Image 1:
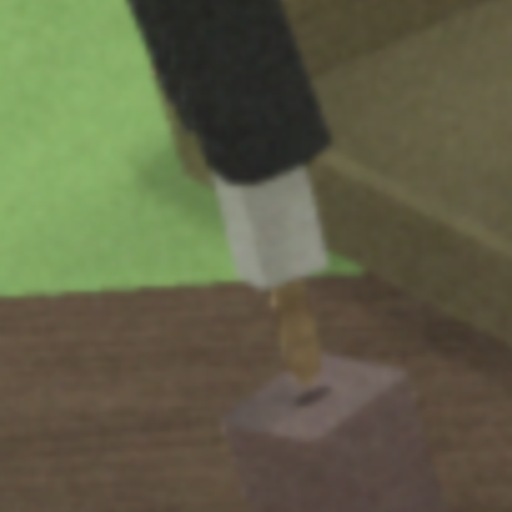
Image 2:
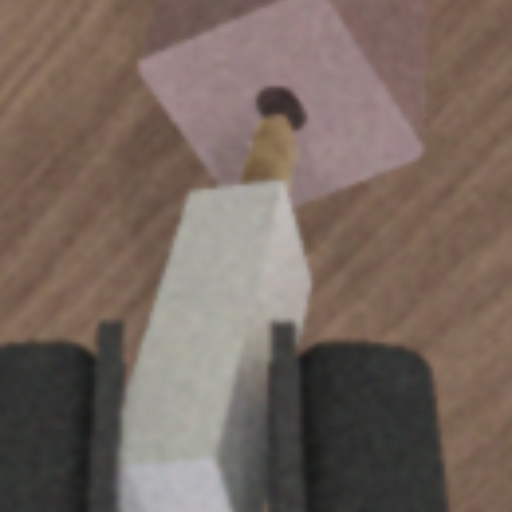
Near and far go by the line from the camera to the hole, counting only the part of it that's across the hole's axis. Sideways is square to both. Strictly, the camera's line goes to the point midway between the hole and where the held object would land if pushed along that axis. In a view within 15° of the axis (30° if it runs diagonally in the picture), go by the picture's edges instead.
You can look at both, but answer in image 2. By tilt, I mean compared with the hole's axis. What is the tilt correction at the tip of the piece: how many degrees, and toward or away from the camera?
4.3° toward the camera
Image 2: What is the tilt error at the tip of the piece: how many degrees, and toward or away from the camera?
4.3° away from the camera
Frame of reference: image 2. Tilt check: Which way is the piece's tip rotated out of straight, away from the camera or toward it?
The tip is rotated 4.3° away from the camera.
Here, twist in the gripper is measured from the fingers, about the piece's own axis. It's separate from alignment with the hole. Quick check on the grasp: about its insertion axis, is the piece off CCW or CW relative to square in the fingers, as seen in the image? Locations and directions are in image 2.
CCW
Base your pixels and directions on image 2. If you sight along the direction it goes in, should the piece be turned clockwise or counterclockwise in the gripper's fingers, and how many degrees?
Clockwise, 14.3 degrees
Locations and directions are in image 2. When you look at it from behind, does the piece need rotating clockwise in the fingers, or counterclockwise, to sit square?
clockwise
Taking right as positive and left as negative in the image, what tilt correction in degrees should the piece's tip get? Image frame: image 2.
-3.8°
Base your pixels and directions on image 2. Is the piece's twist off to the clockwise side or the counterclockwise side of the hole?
clockwise
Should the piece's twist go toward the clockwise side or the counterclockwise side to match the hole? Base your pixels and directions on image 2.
counterclockwise
